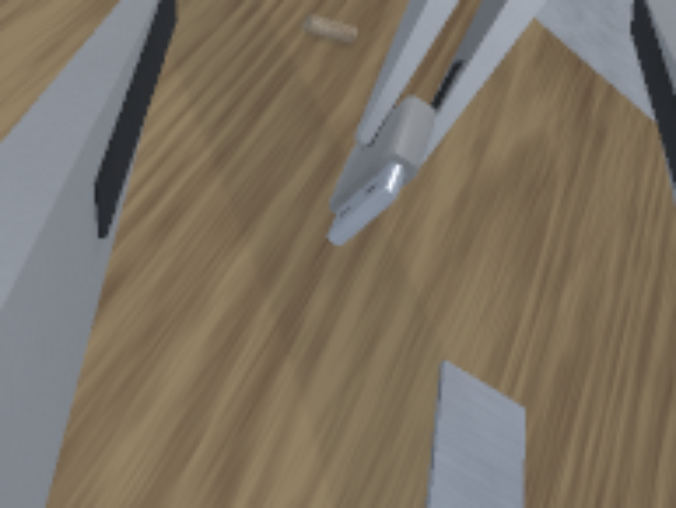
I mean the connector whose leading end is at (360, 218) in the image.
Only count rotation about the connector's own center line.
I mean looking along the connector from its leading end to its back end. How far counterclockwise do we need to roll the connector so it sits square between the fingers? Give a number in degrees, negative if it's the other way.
-2
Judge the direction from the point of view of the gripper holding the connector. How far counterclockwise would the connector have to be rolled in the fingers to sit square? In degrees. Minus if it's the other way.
+2
